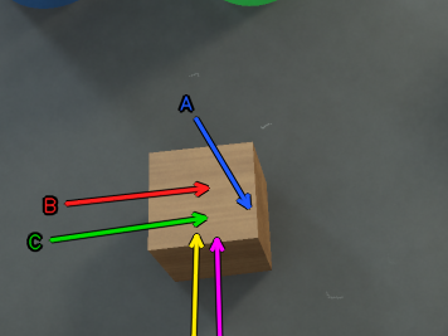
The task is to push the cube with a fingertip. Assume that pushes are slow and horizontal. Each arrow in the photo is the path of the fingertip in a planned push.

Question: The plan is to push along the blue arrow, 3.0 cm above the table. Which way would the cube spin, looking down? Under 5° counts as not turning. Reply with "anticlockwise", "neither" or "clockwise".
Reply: clockwise
